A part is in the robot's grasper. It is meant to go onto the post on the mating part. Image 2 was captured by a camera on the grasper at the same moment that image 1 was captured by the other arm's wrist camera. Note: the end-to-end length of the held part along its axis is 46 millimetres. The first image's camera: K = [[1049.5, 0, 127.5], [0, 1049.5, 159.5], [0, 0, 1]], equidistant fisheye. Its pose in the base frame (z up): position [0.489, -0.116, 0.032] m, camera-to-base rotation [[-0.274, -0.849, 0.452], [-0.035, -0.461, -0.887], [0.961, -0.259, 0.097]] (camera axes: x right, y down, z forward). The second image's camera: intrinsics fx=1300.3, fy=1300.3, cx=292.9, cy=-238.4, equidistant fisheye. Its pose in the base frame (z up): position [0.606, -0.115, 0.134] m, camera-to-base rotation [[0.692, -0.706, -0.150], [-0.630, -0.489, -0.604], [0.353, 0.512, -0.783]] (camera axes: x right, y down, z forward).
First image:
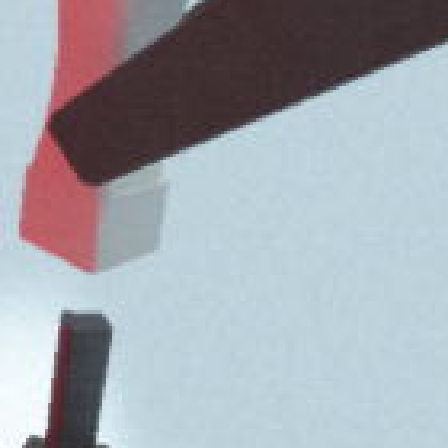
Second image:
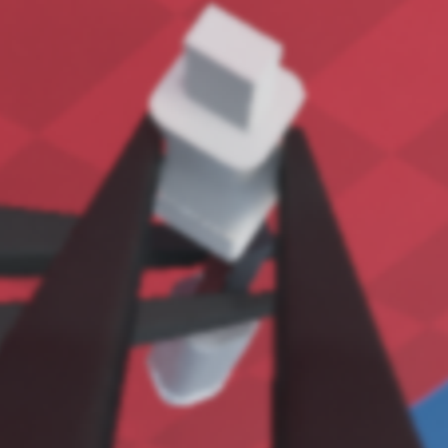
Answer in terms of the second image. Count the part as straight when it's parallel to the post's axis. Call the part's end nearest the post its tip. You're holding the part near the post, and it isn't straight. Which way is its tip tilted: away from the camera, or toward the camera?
away

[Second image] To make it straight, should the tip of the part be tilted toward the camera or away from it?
The tip should be tilted 2° toward the camera.

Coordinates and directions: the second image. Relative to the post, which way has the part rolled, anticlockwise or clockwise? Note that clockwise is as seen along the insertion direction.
Anticlockwise

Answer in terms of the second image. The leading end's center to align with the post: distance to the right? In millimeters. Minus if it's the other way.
5

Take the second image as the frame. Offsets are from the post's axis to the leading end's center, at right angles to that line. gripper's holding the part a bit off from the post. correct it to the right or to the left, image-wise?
to the right

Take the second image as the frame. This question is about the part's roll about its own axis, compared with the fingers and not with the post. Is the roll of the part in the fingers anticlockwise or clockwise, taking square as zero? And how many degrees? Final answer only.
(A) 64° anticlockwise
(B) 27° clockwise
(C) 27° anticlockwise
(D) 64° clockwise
B
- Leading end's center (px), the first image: (88, 244)
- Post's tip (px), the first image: (86, 320)
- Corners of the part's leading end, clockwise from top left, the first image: (14, 237), (85, 214), (162, 250), (92, 277)
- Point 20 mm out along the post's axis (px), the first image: (107, 170)
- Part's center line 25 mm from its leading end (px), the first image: (116, 38)
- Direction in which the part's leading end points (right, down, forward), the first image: [-0.13, 0.93, 0.33]
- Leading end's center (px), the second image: (217, 198)
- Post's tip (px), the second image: (248, 230)
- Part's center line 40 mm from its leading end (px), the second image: (230, 70)
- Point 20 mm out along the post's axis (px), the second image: (270, 182)
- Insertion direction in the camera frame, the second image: [-0.16, 0.61, 0.78]
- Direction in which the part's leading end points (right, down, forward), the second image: [-0.08, 0.61, 0.79]
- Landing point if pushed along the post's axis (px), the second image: (207, 226)
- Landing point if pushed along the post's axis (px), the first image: (76, 337)

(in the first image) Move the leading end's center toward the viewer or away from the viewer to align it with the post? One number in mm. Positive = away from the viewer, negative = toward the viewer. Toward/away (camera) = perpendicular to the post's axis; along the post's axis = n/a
5

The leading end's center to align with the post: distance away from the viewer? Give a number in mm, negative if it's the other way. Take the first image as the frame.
5

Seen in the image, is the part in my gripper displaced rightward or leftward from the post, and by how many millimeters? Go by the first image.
Leftward, 1 mm

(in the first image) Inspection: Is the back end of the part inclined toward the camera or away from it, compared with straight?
The back end is inclined 4° toward the camera.

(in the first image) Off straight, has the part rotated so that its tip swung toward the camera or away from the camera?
Away from the camera
